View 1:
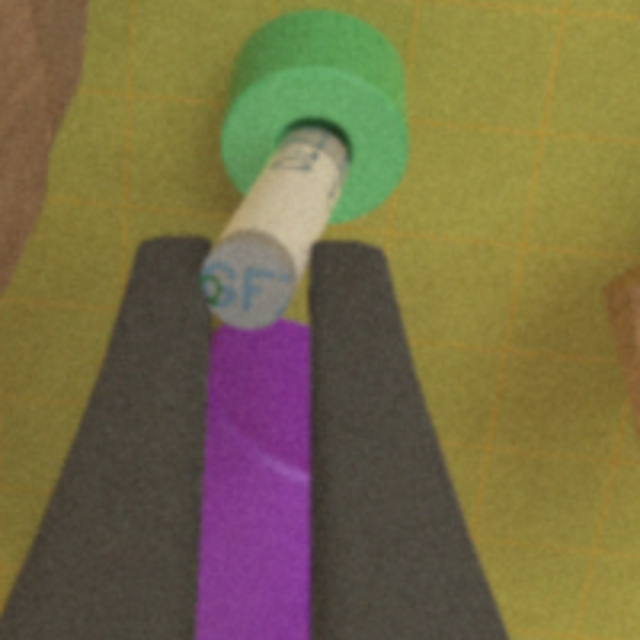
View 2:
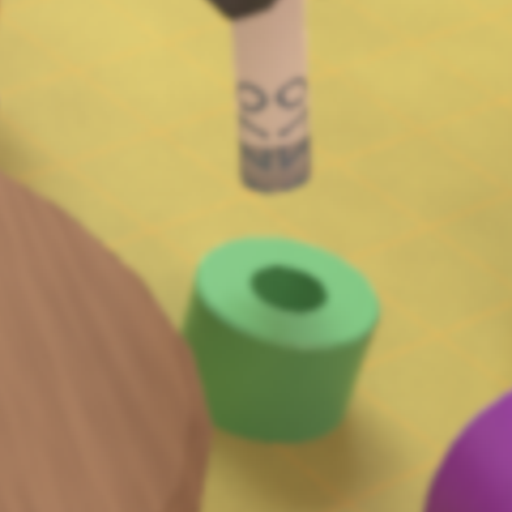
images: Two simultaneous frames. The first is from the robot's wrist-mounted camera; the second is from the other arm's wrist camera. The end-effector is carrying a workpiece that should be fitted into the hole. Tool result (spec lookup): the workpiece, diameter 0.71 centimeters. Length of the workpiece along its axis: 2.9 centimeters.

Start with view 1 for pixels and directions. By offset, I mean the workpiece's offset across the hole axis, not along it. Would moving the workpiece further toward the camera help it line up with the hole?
No
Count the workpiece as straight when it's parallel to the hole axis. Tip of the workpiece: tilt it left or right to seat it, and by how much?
Left by 9°
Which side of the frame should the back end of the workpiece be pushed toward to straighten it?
Right
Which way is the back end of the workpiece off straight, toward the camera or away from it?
Toward the camera, by 15°.
